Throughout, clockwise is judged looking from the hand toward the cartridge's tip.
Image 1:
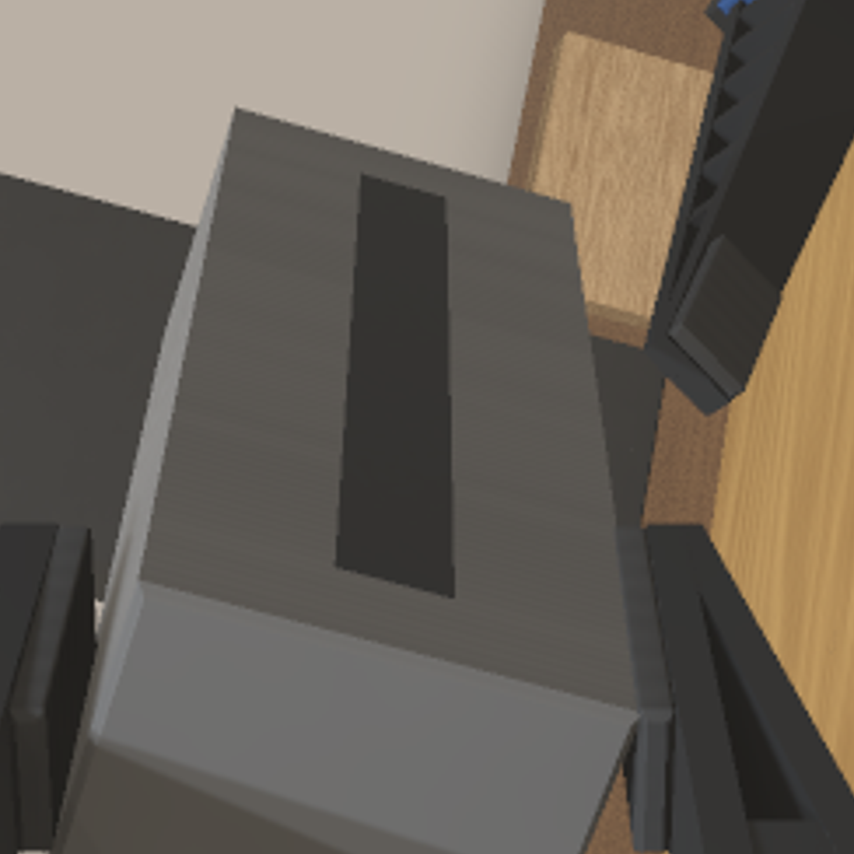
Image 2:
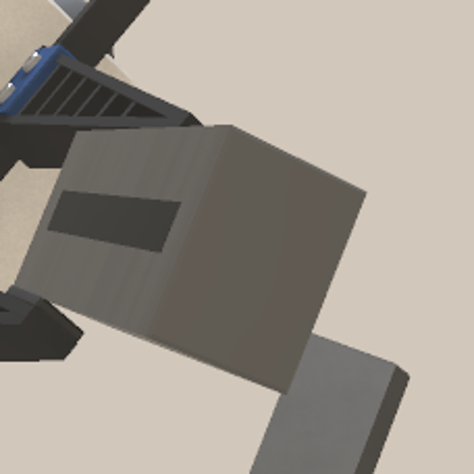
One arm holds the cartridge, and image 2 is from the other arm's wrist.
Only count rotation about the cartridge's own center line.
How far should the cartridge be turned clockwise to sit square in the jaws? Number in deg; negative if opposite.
-17.4

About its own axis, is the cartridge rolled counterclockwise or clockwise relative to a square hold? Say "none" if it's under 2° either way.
Clockwise
